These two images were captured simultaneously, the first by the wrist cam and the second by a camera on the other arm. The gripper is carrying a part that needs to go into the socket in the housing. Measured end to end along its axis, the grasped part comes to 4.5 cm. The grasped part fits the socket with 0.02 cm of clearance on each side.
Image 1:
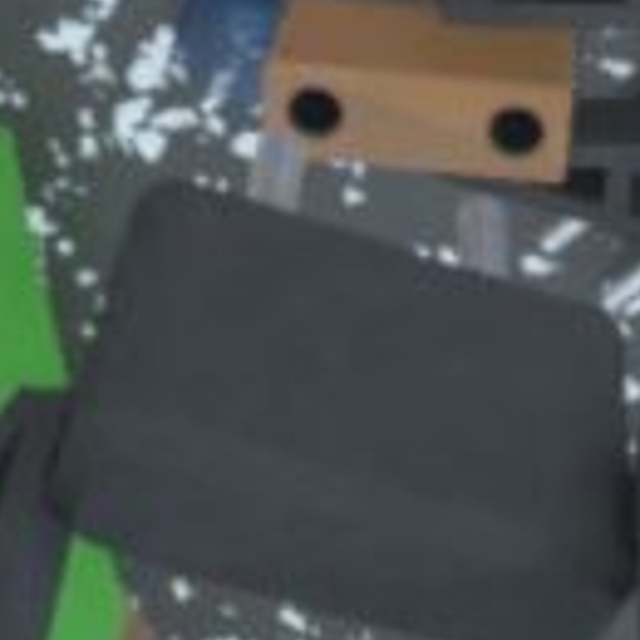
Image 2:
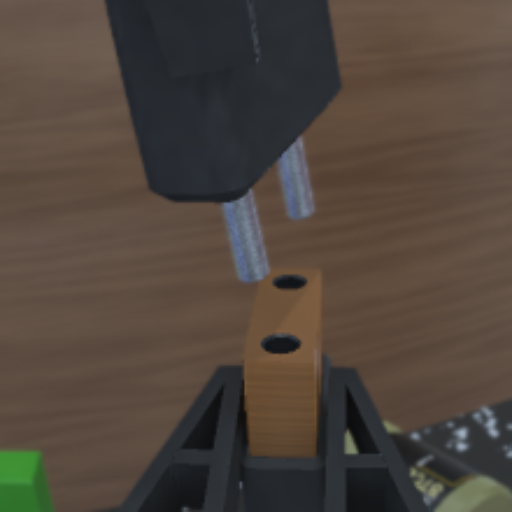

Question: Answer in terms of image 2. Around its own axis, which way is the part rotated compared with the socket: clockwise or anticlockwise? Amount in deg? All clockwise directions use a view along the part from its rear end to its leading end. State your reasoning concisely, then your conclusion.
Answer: Across its leading end, its midline runs from [266, 243] to [292, 244]
Matched to the socket, that would run from [265, 245] to [293, 242]
So it's rolled about 17° clockwise
So: 17° clockwise
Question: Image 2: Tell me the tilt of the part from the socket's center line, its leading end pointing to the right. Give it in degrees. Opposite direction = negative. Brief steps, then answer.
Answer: Leading end at [279, 243]
20 mm back along its center line: [252, 115]
If it were straight, that would be at [275, 112]
The difference has a component of 22.7 px to the left
At about 7.21 px/mm, that's 22.7 / 7.21 = 3.1 mm
Its rear end leans asin(3.1 / 20) = 9° that way, so its leading end points to the right
So: 9
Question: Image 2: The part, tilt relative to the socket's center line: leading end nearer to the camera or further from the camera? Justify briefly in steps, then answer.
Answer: Leading end at [279, 243]
20 mm back along its center line: [252, 115]
If it were straight, that would be at [275, 112]
The difference has a component of 1.4 px nearer to the camera
At about 1.92 px/mm, that's 1.4 / 1.92 = 0.7 mm
Its rear end leans asin(0.7 / 20) = 2° that way, so its leading end points further from the camera
So: further
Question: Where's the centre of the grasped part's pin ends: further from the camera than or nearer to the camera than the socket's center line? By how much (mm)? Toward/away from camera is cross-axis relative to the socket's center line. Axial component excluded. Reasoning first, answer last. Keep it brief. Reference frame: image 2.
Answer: Image 2: leading end at [279, 243], socket at [285, 310]
Image 1: leading end at [383, 179], socket at [414, 123]
Let g be the gap along the axis, d the offset away from image 2's camera, and s the offset to the right in image 2
s ≈ -0.6 mm
In image 2 it looks 9.8 mm out along the axis: 0.87 g + 0.49 d = 9.8
In image 1 it looks -1.7 mm across the axis (right is positive): -0.98 d - 0.21 s = -1.7
Solving: g = 10.2 mm, d = 1.9 mm
So: 1.9 mm further
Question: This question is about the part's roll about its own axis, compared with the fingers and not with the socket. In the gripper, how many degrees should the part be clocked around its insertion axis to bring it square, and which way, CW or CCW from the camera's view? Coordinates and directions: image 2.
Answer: 20° CCW
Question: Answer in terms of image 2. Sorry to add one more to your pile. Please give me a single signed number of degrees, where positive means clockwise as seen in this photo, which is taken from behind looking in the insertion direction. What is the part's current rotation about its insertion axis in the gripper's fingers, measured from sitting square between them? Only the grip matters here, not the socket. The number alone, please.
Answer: 20
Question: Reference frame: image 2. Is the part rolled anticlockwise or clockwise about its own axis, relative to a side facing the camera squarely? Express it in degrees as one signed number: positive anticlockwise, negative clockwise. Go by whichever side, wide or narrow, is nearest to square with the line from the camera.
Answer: -27
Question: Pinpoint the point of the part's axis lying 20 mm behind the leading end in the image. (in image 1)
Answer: [367, 328]
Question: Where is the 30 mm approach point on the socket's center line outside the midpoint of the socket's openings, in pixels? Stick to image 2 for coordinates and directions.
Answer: [279, 117]
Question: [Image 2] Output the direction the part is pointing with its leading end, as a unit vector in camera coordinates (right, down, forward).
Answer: [0.15, 0.95, 0.29]
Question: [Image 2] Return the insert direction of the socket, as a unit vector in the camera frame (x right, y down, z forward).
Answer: [0.00, 0.97, 0.24]
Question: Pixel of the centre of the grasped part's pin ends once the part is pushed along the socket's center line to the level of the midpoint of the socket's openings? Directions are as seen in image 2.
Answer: [281, 304]
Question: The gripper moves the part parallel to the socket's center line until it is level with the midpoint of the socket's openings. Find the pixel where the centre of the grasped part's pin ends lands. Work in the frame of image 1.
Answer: [395, 128]
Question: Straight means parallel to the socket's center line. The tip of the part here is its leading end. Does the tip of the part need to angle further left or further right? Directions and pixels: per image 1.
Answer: Further right
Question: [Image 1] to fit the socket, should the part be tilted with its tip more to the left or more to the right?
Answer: right
